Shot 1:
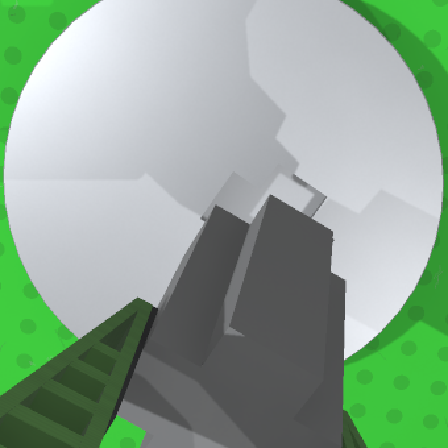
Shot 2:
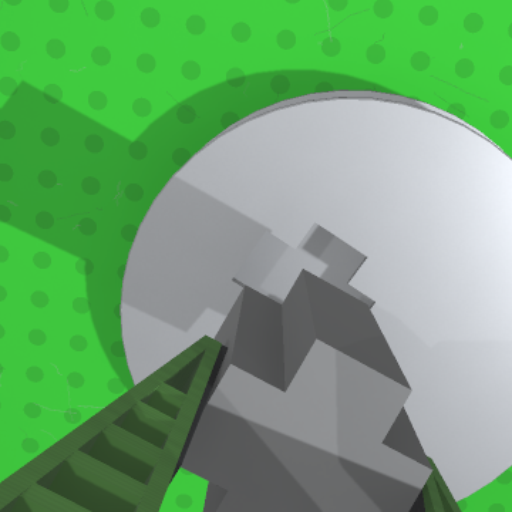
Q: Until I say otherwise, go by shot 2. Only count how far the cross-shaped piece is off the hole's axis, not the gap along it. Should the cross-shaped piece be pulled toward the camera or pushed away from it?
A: pulled
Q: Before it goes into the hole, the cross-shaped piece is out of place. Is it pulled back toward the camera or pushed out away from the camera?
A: Pushed out
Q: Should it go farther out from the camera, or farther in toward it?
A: Farther in toward the camera, 1.0 mm.
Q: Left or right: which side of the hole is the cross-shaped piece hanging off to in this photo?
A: right
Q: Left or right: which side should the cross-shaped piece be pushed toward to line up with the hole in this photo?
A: left
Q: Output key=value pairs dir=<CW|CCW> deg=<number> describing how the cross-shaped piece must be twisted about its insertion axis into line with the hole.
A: dir=CW deg=4
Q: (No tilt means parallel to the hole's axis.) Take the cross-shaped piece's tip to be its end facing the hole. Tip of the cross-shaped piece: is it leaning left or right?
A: Left.
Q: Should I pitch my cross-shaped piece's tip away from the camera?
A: No.
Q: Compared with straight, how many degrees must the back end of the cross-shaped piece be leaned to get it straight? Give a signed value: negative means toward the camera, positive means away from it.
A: +10°
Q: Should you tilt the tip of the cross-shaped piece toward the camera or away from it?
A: toward
